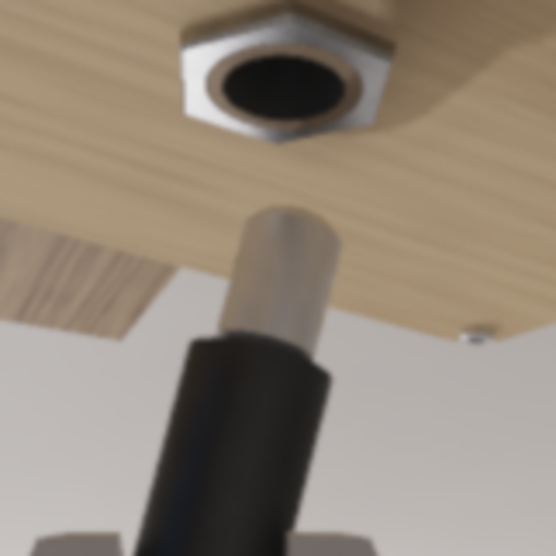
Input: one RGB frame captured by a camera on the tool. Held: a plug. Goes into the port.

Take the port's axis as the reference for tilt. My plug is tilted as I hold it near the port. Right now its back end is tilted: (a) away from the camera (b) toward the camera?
a
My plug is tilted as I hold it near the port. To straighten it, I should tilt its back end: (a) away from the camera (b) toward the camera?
b
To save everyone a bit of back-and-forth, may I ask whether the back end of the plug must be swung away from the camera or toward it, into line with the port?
Toward
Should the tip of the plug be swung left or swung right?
It should be swung left.
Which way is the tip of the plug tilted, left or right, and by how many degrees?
Right, 11 degrees
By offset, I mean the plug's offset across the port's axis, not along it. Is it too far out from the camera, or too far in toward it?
Too far out from the camera, 14.1 mm.
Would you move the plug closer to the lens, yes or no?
Yes
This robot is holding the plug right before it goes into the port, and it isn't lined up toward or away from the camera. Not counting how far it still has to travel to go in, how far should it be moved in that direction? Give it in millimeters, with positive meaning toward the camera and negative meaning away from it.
+14.1 mm
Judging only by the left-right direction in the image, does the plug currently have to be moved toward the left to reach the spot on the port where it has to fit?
Yes
